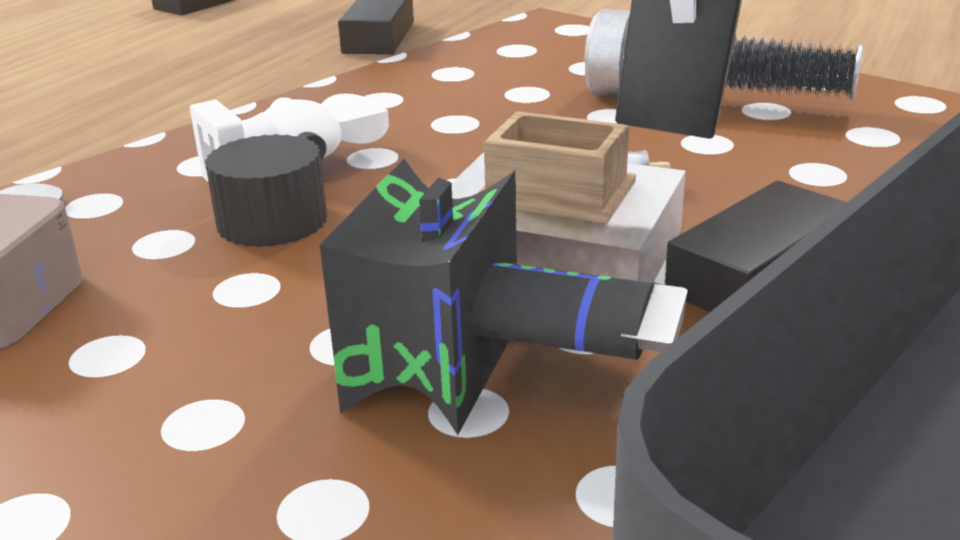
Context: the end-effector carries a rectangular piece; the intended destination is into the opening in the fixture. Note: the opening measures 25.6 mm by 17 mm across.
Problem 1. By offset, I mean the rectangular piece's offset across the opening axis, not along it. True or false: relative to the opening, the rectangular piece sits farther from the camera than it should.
False

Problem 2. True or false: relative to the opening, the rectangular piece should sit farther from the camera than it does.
True

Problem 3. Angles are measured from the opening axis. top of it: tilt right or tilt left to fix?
left

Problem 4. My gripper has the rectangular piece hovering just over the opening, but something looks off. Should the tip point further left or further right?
Further right.

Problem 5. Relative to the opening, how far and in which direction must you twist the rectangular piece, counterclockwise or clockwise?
Twist it 6° clockwise.

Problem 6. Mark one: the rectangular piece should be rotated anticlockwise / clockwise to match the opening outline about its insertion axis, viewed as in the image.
clockwise

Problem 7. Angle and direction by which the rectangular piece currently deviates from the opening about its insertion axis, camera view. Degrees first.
6° counterclockwise

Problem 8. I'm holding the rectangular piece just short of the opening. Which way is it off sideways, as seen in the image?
Right.

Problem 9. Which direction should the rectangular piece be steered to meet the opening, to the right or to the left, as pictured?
It should be steered to the left.

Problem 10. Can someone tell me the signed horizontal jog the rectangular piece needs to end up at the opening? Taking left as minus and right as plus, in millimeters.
-26.6 mm
